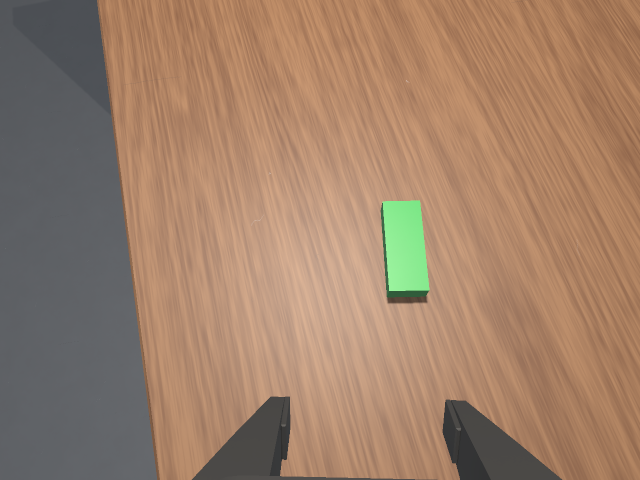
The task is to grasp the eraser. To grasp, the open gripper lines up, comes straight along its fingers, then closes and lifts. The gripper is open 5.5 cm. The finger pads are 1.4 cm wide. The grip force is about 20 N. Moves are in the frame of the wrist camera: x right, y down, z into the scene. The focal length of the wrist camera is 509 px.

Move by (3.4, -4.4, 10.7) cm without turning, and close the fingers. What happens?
It's held firmly, and lifts cleanly.

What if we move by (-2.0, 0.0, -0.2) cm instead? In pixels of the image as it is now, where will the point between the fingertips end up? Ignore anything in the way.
(312, 416)

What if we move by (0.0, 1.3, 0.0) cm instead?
(366, 449)

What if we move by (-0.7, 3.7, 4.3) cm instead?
(342, 464)

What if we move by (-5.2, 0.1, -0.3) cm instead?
(219, 419)
